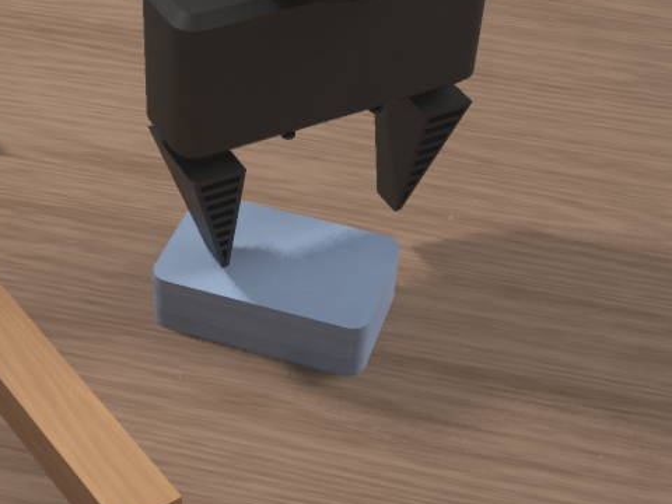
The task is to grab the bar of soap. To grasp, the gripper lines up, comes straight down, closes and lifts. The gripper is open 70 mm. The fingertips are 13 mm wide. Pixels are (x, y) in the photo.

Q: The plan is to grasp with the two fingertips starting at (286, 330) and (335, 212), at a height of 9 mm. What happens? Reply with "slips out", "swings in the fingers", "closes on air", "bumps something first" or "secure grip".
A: bumps something first
